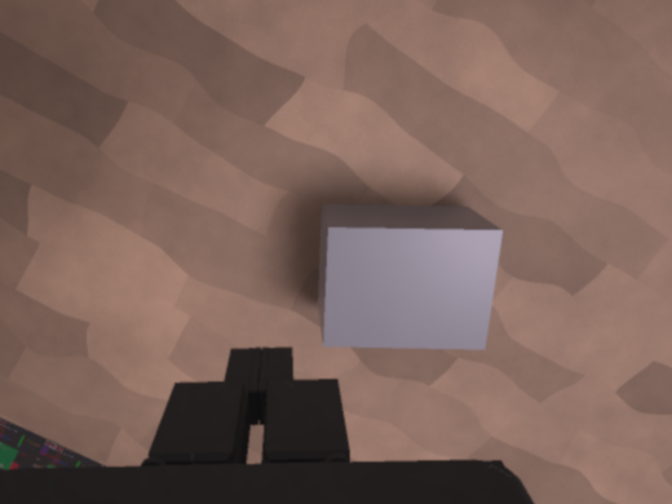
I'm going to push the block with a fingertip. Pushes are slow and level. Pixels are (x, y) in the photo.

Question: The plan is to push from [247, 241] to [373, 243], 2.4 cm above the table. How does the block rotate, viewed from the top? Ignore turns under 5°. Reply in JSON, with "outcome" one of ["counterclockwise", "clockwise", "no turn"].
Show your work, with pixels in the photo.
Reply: In the photo, it goes mostly right.
The center of mass is at [399, 273].
The push's line passes above the center of mass.
Pushing right, above the center of mass, turns it clockwise.
Answer: {"outcome": "clockwise"}
